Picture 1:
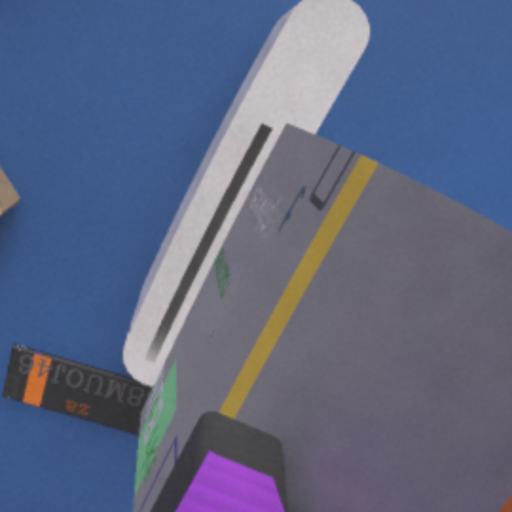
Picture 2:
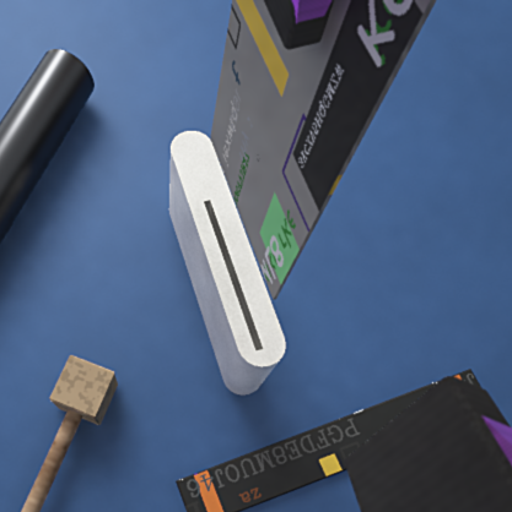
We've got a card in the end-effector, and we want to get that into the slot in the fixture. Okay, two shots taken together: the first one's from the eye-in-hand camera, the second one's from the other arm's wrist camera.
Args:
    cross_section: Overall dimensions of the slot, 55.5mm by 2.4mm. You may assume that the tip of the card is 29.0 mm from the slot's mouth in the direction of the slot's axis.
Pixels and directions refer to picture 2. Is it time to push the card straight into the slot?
No. Tilt the card's rear end 3.1° towards the camera, pivoting on its tip. Shift the card 2.0 mm right and 3.1 mm towards the camera. Then push it straight in.
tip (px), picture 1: (209, 275)
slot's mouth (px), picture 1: (203, 248)
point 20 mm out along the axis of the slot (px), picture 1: (201, 278)
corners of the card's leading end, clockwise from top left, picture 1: (281, 130), (287, 133), (149, 407), (144, 405)
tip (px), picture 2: (240, 214)
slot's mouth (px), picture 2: (231, 271)
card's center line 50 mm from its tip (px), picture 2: (285, 60)
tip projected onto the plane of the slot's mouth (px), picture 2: (228, 261)
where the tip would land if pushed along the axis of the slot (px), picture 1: (211, 232)
